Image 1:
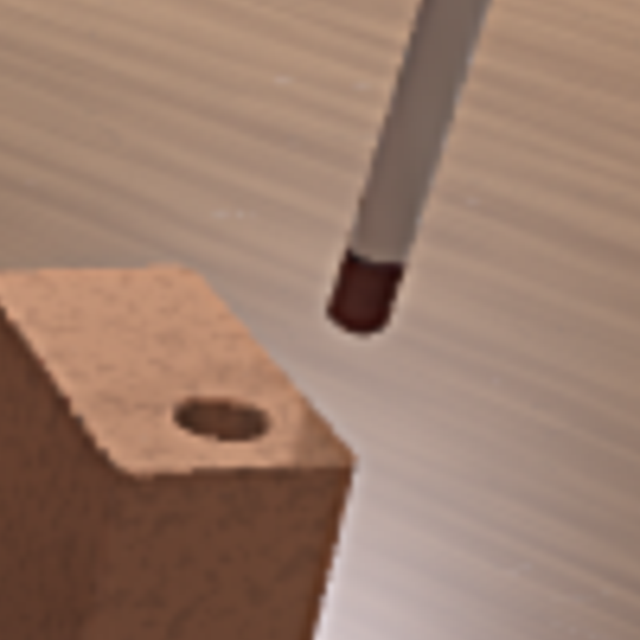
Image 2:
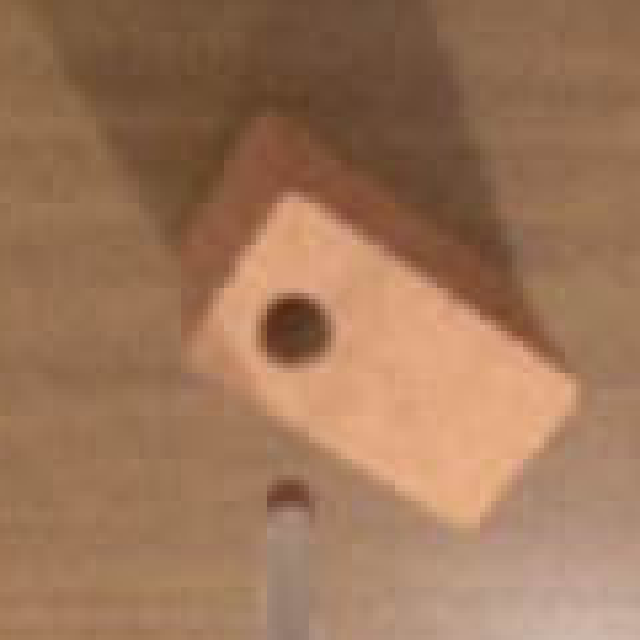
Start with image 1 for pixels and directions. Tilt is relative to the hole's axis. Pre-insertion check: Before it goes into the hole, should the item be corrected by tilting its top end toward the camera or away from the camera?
Its top end should be tilted 5° away from the camera.
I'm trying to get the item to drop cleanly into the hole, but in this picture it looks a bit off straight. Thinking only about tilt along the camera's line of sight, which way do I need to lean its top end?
Away from the camera
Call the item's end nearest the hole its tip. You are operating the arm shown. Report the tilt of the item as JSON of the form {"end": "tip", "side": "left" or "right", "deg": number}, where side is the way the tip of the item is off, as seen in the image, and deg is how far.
{"end": "tip", "side": "left", "deg": 4}
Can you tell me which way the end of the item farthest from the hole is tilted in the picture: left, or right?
Right
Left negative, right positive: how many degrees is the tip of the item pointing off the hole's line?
-4°
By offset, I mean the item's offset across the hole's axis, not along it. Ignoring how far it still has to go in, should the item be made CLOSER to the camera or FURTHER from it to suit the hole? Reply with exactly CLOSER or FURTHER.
CLOSER
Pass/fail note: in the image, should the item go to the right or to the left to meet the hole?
To the left
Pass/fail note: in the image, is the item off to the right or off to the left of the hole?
Off to the right
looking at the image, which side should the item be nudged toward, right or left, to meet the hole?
left
